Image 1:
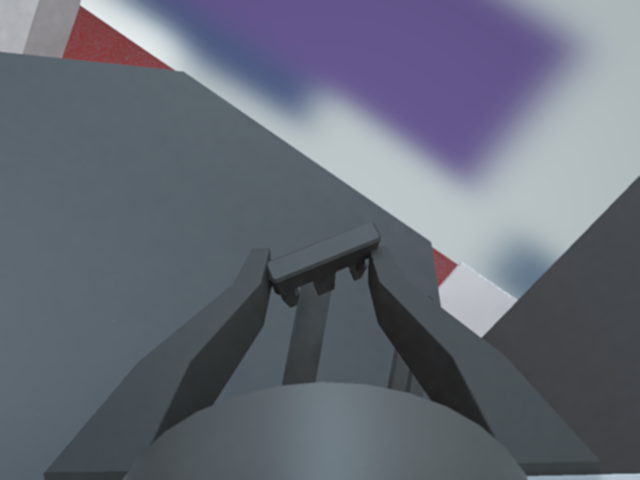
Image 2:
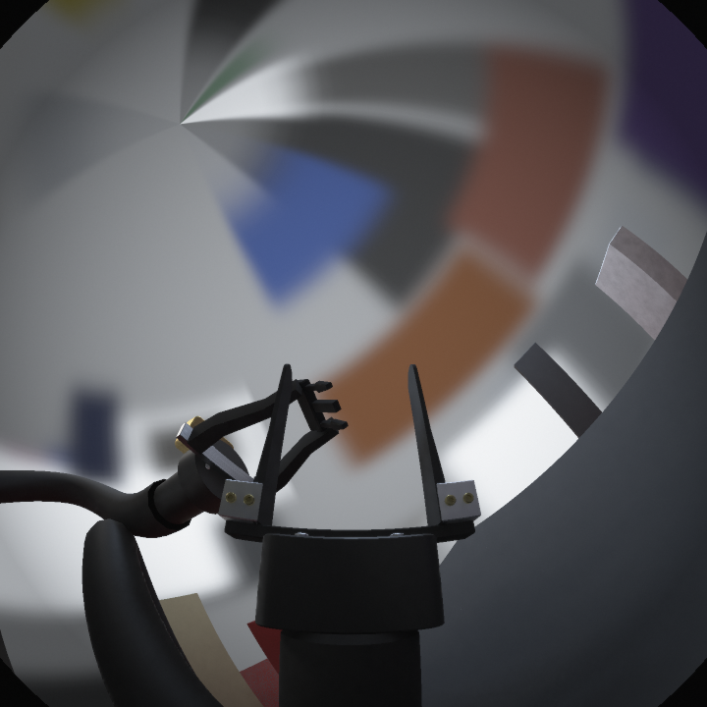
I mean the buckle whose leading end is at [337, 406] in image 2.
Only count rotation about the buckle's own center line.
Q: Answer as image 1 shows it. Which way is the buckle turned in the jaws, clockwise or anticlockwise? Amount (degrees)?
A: anticlockwise, 23°
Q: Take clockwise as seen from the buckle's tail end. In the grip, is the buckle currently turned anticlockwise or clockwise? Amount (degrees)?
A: anticlockwise, 23°
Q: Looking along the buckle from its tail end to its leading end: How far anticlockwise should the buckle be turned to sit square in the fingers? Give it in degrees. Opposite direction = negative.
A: -23
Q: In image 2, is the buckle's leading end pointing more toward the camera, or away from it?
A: toward
